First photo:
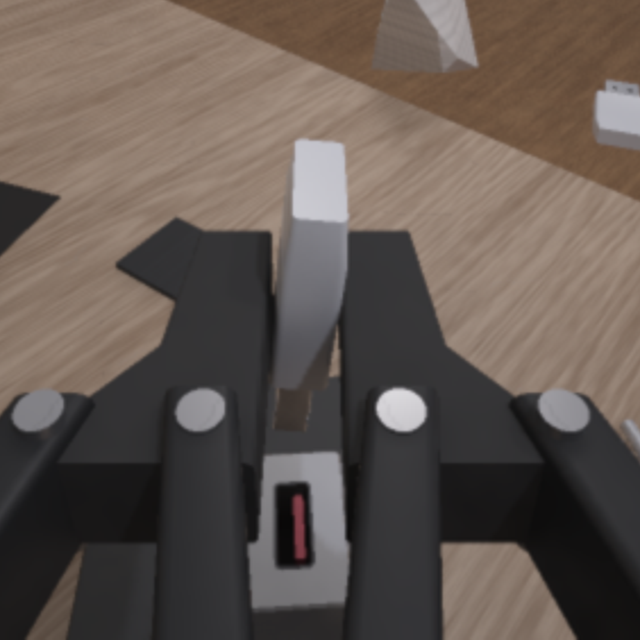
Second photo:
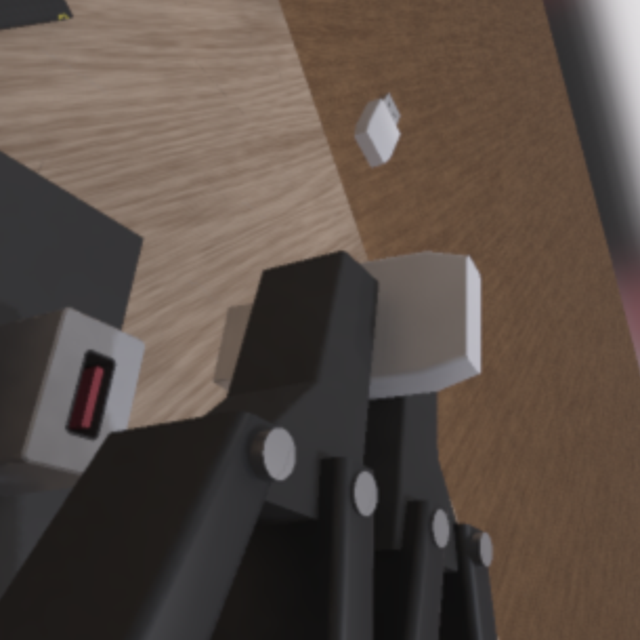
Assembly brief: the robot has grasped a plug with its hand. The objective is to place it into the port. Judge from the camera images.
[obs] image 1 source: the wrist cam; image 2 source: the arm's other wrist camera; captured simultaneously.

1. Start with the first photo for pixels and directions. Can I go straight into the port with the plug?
Not yet. Swing the plug's back end 6.0 deg left, pivoting on its tip. Roll it 3.5 deg counterclockwise, as seen from its back end. Move the plug 3 mm towards the camera. Then guide it straight in.
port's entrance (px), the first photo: (293, 523)
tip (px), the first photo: (290, 394)
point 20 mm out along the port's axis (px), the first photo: (291, 440)
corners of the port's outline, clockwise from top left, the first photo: (275, 485), (307, 483), (312, 565), (277, 567)
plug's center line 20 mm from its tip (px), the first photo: (304, 290)
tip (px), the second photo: (228, 349)
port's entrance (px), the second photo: (91, 394)
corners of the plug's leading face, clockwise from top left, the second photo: (227, 306), (244, 319), (229, 393), (211, 381)
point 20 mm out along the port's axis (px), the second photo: (191, 374)
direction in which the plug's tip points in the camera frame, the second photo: [-0.96, 0.16, 0.24]
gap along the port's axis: 26 mm
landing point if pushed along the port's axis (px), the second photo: (96, 376)
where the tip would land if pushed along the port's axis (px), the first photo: (293, 504)
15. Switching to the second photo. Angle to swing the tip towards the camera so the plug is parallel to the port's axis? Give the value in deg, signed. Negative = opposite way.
-5.3
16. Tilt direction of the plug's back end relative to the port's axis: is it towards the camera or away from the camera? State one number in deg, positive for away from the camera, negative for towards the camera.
5.3
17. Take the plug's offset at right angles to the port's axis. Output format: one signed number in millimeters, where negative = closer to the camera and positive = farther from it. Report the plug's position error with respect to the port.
1
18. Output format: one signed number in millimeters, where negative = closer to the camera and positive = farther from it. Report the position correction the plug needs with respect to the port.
-1
